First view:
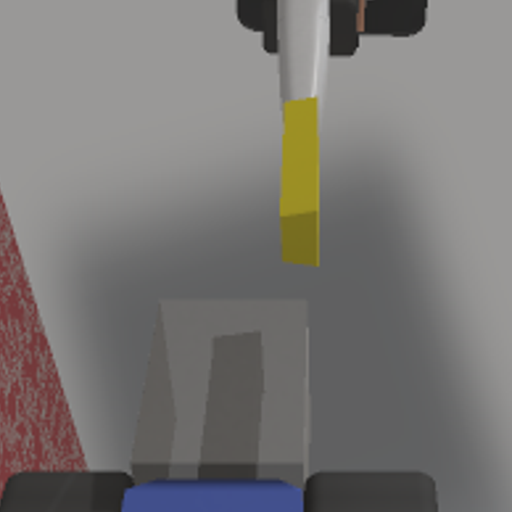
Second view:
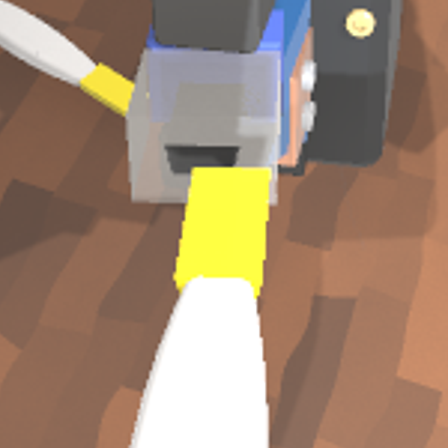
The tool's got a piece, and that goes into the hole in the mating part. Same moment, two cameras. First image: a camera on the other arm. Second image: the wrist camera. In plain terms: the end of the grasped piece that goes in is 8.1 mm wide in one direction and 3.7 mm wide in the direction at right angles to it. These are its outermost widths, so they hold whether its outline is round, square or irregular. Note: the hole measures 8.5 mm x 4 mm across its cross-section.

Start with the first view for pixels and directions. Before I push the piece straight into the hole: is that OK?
Not yet. Shift the piece 5 mm left and 5 mm away from the camera. Then push it straight in.
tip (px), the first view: [299, 239]
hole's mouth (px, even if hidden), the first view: [238, 362]
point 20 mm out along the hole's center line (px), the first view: [254, 196]
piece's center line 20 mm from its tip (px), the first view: [302, 102]
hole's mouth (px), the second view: [202, 160]
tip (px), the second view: [232, 180]
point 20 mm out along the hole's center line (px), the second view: [182, 283]
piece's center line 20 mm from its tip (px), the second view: [215, 324]
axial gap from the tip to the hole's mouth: 10 mm
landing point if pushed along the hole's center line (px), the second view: [239, 124]
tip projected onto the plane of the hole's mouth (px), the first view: [296, 331]
